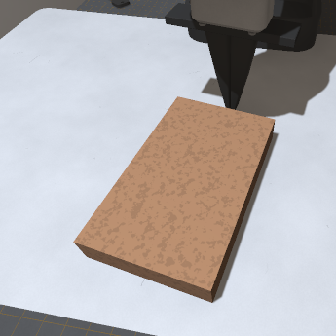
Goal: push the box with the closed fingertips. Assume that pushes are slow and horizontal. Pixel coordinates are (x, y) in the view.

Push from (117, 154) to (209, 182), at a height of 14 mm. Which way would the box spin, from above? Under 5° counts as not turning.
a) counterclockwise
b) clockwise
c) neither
c
